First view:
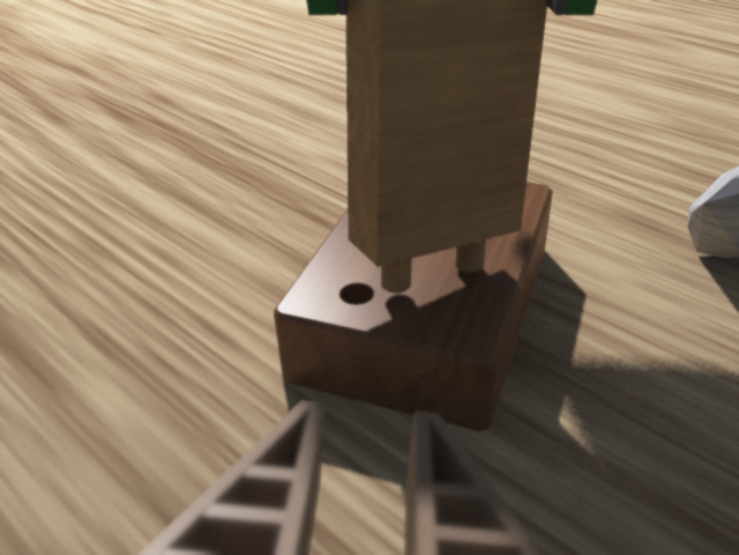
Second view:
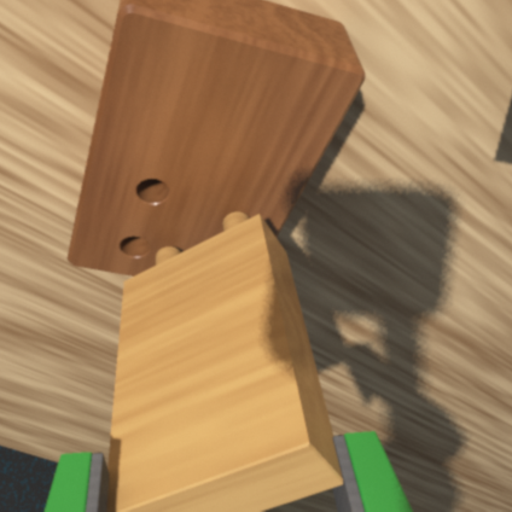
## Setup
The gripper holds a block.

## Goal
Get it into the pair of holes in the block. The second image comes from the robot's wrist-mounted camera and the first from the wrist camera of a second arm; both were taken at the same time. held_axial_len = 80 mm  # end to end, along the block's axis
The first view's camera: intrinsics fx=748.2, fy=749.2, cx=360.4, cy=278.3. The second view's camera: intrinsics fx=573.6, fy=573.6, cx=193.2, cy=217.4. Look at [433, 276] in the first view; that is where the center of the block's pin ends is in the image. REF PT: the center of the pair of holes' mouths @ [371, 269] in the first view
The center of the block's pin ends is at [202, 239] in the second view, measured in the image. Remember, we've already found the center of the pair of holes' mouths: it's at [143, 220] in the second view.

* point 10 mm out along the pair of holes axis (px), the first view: [370, 240]
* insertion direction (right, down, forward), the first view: [0.04, 0.80, 0.60]
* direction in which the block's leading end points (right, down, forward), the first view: [0.00, 0.86, 0.50]
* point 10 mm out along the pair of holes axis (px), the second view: [141, 245]
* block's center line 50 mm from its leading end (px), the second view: [212, 373]
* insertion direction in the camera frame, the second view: [-0.01, -0.69, 0.72]
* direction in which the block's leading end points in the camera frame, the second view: [-0.04, -0.60, 0.80]
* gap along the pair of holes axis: 2.1 mm
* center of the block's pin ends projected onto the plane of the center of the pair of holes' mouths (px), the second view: [201, 234]
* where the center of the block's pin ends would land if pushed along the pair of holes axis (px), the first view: [433, 282]

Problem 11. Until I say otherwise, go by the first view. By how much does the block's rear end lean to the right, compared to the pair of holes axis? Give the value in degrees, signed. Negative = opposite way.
+2

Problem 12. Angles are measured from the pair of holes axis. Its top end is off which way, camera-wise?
Away from the camera.

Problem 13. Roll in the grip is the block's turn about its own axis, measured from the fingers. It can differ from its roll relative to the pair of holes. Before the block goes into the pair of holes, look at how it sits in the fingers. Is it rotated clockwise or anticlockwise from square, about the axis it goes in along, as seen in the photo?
It's rotated anticlockwise from square.

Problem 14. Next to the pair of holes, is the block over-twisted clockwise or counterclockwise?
clockwise

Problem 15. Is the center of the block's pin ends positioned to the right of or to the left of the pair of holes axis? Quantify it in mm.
right, 17.3 mm

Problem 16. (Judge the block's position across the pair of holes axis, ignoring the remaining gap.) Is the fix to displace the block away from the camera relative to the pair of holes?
Yes

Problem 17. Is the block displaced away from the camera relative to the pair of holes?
No

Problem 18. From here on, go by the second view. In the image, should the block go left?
Yes

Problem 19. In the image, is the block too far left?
No
